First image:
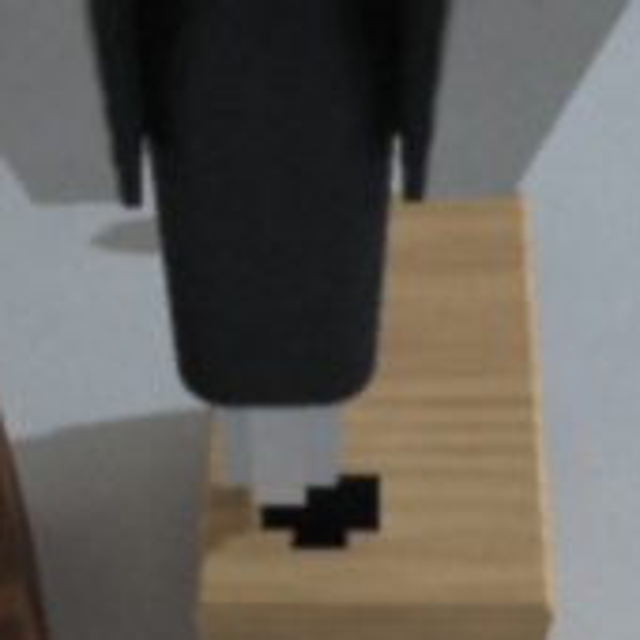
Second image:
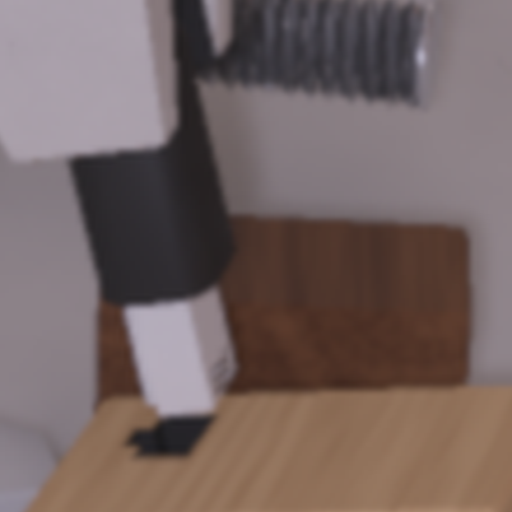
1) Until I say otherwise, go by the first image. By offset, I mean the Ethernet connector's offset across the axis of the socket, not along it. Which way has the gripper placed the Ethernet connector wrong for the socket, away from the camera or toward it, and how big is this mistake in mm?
Away from the camera, 2.5 mm.
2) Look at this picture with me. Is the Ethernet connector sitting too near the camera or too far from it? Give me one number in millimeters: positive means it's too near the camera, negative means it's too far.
-2.5 mm
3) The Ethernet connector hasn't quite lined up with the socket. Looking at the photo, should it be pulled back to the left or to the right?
It should be pulled back to the right.
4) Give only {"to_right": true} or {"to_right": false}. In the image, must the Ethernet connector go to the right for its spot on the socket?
{"to_right": true}
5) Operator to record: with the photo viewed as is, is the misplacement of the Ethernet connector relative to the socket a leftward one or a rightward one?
Leftward
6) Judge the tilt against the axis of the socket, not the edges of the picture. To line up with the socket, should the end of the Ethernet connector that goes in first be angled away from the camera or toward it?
toward
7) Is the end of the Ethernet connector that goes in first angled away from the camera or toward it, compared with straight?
away
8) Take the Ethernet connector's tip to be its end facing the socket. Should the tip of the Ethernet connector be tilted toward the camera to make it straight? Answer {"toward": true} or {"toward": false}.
{"toward": true}
